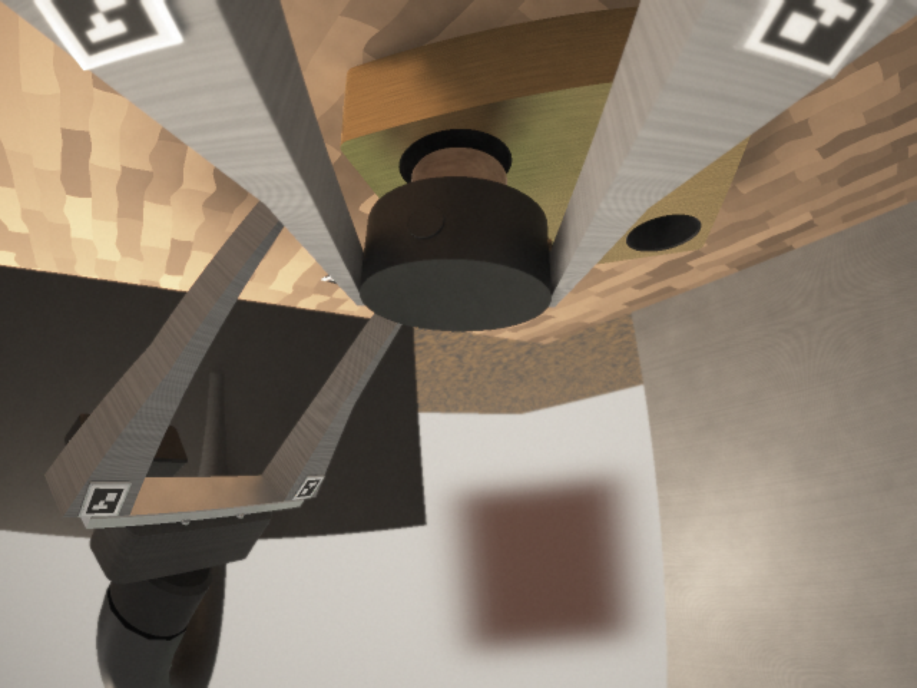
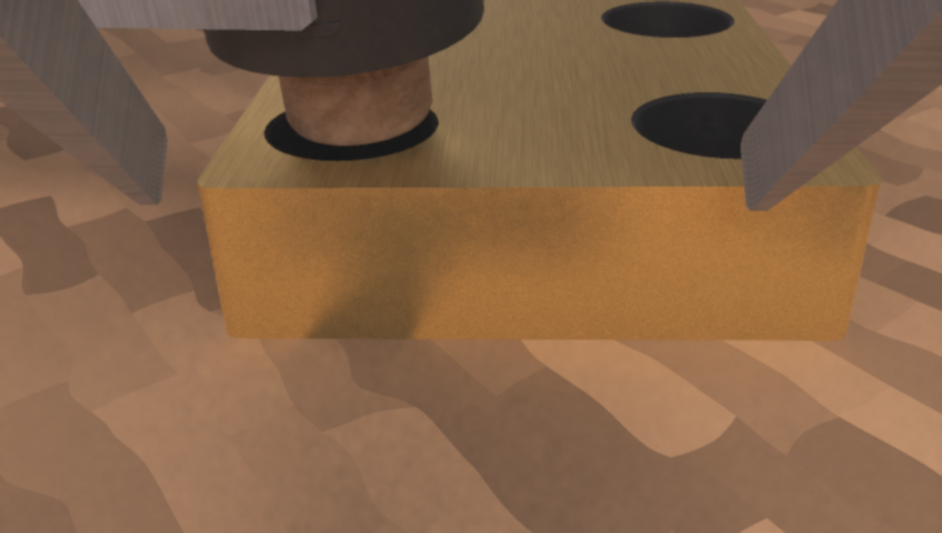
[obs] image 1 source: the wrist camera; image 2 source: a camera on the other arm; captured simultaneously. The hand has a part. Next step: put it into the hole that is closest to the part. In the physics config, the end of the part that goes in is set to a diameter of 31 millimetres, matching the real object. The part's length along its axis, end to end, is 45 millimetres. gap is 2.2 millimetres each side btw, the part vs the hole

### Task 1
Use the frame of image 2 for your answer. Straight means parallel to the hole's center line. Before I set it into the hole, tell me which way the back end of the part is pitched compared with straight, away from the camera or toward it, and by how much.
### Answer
Toward the camera by 5°
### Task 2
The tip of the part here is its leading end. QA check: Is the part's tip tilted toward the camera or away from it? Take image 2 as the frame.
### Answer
The tip is tilted 5° away from the camera.
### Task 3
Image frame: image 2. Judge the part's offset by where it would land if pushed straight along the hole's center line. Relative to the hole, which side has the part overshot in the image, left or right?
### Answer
Right
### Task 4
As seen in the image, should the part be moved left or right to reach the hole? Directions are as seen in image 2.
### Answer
Left
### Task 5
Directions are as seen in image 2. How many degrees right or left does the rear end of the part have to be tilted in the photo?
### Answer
3° right.
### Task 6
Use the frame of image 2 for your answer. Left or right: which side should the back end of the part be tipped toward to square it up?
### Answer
Right
